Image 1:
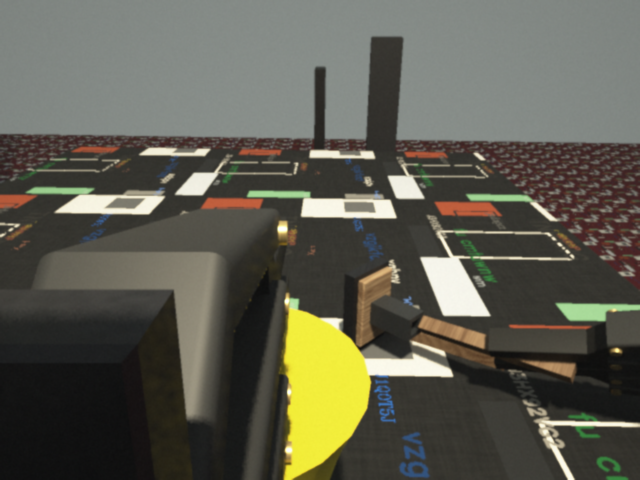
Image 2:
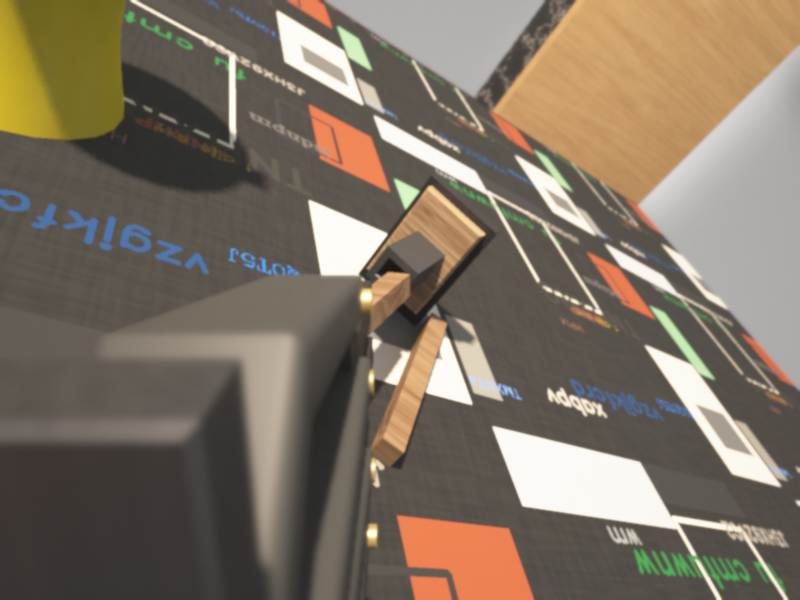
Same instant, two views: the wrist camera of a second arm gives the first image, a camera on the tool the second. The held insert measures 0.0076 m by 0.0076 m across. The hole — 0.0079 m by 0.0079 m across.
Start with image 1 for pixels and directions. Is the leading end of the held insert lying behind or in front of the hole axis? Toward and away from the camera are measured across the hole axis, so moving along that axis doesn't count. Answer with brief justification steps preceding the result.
Image 1: tip at (422, 324), hole at (415, 326)
Image 2: tip at (399, 284), hole at (391, 274)
Let g be the gap along the axis, d the offset away from image 1's camera, and s the offset downward in image 1
s ≈ -2.7 mm
In image 1 it looks 3.0 mm out along the axis: 0.9 g + 0.44 d = 3.0
In image 2 it looks 4.1 mm across the axis (down is positive): 0.95 d - 0.31 s = 4.1
Solving: g = 1.7 mm, d = 3.4 mm
Answer: Behind
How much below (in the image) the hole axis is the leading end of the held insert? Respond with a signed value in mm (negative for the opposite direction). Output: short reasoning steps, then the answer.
Tip at (422, 324), hole at (415, 326)
Gap along the axis ≈ 1.7 mm
Pushed straight in, it lands at (420, 323)
Its miss has a component of 4.8 px toward the top of the picture
Scale that way ≈ 1.78 px/mm
Offset = 4.8 / 1.78 = 2.7 mm
Answer: -2.7
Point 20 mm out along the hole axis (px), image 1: (447, 340)
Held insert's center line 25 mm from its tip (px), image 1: (464, 337)
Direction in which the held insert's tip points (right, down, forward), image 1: [-0.76, -0.19, 0.62]
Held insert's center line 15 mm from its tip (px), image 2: (384, 296)
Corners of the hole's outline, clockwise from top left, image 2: (389, 258), (406, 274), (393, 290), (376, 274)
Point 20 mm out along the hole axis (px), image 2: (364, 291)
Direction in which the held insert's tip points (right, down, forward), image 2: [0.29, -0.29, 0.91]
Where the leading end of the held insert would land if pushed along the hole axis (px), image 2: (401, 282)
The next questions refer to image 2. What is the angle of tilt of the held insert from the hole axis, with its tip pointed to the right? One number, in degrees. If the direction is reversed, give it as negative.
-6
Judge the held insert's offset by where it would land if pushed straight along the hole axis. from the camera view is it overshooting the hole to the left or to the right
to the right
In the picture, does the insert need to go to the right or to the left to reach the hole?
It needs to go to the left.
